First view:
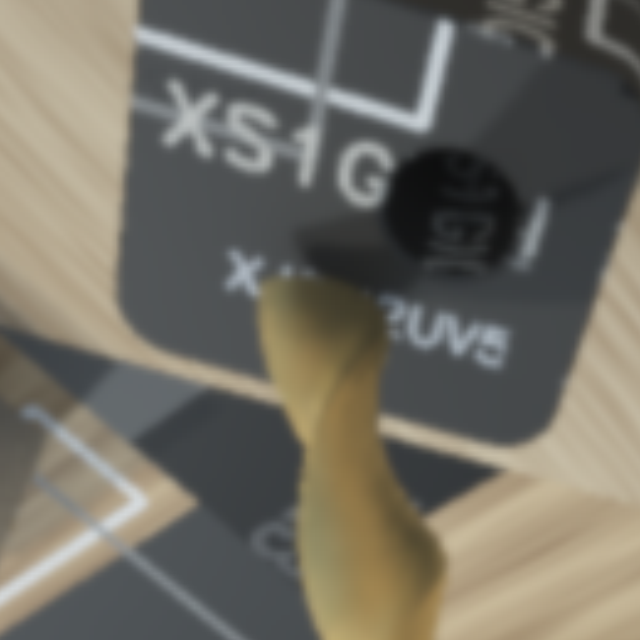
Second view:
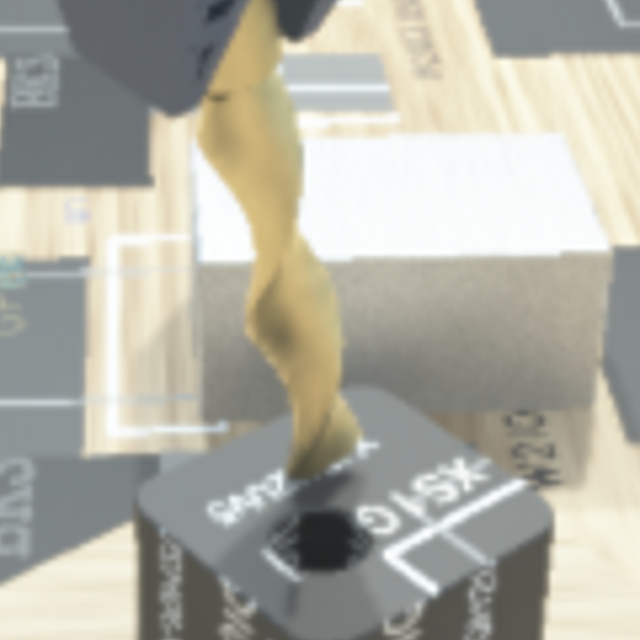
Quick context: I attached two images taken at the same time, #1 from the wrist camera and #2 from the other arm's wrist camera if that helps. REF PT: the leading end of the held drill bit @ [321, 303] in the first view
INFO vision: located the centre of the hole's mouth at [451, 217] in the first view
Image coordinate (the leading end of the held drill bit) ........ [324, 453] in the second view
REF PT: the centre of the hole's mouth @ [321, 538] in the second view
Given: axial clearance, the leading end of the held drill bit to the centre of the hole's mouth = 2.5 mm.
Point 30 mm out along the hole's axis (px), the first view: [405, 440]
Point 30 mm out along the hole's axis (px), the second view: [328, 337]
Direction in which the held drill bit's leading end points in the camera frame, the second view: [0.12, 0.74, 0.66]
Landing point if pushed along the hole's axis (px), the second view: [323, 469]
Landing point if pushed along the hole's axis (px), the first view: [326, 287]

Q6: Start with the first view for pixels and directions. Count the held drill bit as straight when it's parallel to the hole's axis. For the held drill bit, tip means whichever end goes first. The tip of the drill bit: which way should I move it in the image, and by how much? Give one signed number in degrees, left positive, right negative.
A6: -16°

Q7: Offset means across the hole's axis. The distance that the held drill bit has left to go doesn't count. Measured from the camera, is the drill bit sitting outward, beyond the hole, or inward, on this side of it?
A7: Outward

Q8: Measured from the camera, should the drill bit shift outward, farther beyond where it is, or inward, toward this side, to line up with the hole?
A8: Inward

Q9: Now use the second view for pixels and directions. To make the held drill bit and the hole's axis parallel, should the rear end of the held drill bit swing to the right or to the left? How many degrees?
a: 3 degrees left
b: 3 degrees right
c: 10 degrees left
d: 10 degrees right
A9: d
